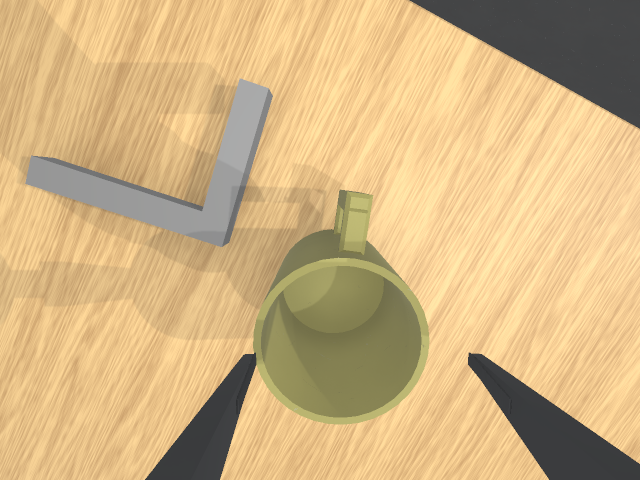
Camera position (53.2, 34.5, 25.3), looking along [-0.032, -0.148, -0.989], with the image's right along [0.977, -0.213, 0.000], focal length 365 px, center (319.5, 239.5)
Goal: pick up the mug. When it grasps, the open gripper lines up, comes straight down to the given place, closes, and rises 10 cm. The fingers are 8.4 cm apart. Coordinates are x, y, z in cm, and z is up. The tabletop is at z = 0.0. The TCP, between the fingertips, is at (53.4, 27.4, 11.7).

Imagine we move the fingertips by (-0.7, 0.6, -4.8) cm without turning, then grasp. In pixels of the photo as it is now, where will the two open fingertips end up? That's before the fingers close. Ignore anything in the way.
(257, 308) and (417, 308)

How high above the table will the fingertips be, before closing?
6.9 cm

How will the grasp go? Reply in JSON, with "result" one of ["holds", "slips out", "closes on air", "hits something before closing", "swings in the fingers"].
{"result": "holds"}

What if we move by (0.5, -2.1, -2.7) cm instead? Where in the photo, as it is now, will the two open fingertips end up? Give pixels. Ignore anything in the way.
(286, 371) and (461, 370)

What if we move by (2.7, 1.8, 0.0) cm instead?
(313, 302) and (530, 302)

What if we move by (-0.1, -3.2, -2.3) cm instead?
(278, 397) and (456, 397)

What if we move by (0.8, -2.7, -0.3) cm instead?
(290, 411) and (492, 410)
